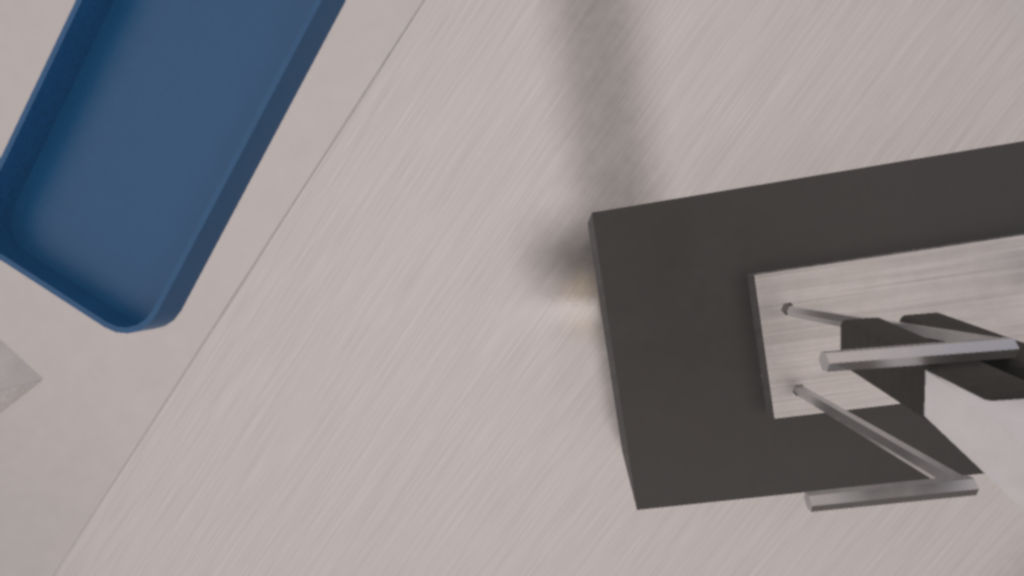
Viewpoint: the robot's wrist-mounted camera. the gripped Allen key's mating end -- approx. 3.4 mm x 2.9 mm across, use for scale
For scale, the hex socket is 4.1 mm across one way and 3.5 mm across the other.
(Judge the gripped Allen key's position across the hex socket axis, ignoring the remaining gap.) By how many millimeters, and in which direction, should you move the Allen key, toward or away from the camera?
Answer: 1.3 mm away from the camera
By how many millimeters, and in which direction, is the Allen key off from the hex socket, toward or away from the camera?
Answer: 1.3 mm toward the camera
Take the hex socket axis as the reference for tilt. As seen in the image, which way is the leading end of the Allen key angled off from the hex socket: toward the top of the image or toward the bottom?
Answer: bottom
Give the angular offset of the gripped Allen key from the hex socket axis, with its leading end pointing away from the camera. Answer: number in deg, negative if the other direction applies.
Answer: -1.4
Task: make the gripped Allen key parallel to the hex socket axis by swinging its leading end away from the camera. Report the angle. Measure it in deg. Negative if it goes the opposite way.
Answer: 1.4
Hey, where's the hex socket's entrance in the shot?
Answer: (788, 308)
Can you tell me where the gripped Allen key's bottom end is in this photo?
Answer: (792, 311)
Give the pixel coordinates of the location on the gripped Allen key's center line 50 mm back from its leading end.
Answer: (901, 330)
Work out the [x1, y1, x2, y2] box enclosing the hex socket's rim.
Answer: [781, 302, 794, 314]
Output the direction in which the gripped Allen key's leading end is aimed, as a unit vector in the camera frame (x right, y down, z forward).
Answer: [0.07, -0.03, 1.00]
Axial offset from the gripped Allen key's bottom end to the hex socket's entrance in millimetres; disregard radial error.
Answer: 7.1 mm
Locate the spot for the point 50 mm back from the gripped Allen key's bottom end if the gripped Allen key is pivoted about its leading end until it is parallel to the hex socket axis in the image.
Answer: (892, 335)
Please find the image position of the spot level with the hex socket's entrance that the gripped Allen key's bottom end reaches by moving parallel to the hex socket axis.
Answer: (783, 308)
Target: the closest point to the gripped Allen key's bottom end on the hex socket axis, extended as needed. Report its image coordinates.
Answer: (797, 311)
